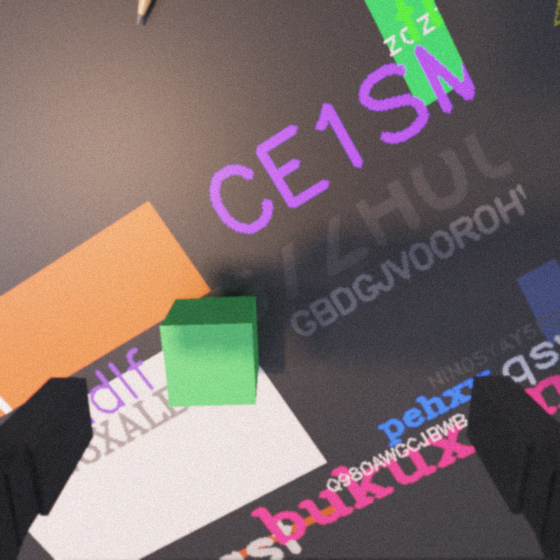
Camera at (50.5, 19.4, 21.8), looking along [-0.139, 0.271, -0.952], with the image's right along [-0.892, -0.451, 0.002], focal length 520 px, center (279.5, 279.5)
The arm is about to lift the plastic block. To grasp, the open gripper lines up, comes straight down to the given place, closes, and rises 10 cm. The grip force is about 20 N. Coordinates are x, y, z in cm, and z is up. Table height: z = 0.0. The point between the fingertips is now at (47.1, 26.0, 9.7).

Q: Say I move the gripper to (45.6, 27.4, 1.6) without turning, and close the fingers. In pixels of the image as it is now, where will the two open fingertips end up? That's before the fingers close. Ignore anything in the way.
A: (179, 345) and (415, 344)

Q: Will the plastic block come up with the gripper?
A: No
